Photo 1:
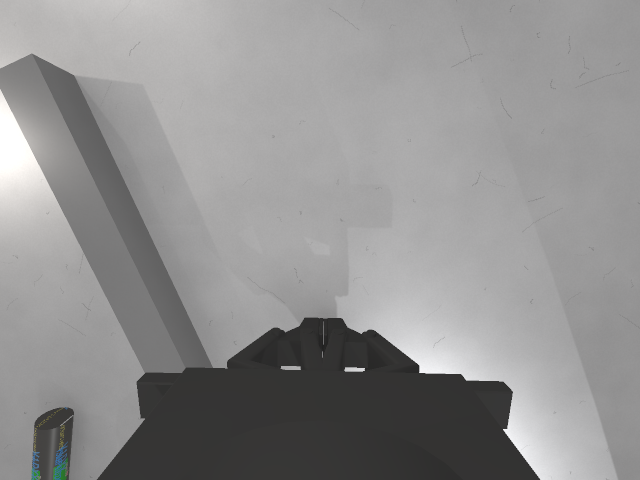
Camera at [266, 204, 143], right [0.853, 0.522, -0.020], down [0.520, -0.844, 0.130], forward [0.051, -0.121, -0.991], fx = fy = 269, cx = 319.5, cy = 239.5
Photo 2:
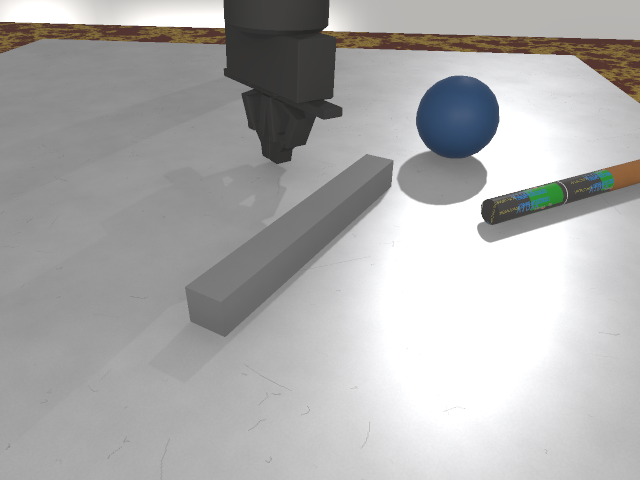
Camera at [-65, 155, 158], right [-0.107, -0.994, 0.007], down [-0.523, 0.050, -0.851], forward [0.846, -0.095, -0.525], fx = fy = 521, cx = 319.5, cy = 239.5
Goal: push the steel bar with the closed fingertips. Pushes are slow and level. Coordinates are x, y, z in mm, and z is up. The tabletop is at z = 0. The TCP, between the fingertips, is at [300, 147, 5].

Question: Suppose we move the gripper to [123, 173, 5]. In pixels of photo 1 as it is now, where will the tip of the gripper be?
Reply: [45, 106]

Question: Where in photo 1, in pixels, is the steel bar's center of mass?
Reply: [121, 248]

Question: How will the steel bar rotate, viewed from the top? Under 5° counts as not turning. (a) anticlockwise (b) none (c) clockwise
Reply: a

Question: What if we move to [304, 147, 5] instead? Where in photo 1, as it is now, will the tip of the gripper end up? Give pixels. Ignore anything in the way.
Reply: [328, 331]
